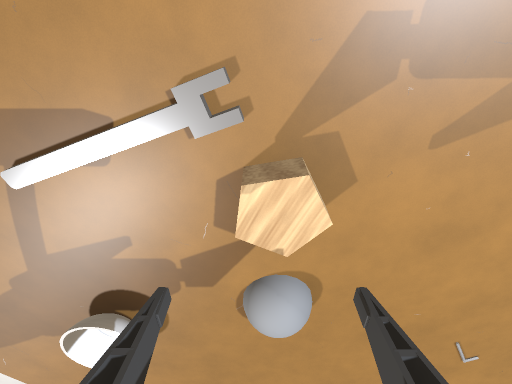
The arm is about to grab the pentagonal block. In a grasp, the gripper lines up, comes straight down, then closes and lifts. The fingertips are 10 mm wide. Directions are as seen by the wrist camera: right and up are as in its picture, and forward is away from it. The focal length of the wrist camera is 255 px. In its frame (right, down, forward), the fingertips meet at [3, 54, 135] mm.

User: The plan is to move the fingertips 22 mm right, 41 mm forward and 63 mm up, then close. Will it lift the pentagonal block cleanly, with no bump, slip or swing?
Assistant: Yes.

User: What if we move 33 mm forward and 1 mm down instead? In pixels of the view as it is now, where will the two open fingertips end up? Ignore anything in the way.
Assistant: [186, 274] and [334, 274]

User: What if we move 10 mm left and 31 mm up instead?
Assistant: [152, 235] and [336, 234]
